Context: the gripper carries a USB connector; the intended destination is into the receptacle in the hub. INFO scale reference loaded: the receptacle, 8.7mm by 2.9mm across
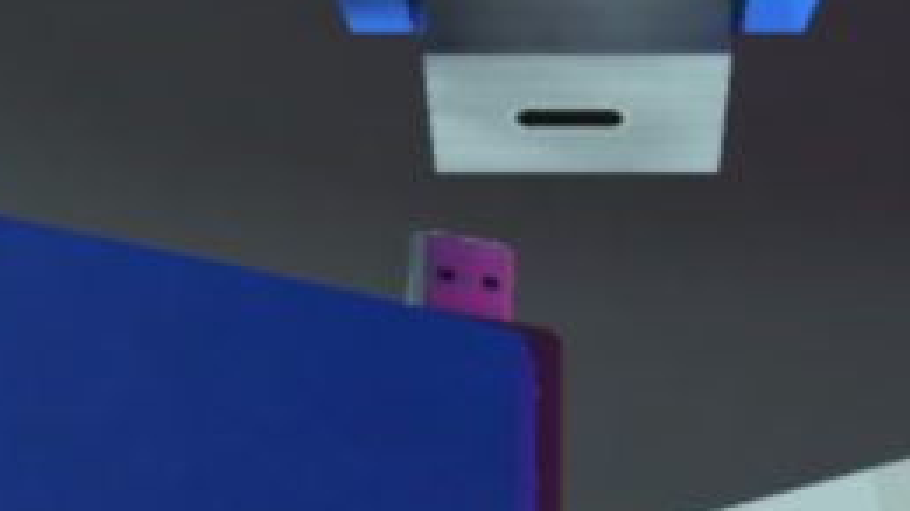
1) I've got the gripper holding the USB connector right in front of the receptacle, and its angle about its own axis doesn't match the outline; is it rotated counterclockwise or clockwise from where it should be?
It's rotated 30° clockwise from where it should be.
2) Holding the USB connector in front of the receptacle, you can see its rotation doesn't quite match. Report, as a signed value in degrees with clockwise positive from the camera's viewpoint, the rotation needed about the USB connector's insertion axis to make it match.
-30 degrees
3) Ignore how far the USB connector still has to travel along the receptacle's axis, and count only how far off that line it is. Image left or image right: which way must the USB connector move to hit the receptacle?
Image right
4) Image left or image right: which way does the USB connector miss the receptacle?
Image left
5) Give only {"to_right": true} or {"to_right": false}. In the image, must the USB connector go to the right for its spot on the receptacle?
{"to_right": true}
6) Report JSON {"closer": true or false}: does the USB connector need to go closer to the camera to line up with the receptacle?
{"closer": false}
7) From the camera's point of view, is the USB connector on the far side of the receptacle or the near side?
The near side
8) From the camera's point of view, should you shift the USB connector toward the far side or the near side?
The far side
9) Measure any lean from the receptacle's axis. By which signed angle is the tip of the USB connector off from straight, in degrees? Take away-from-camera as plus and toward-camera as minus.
-9°
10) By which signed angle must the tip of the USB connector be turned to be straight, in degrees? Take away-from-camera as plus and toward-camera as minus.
+9°
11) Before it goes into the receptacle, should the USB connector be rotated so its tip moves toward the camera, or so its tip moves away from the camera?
It should be rotated so its tip moves away from the camera.
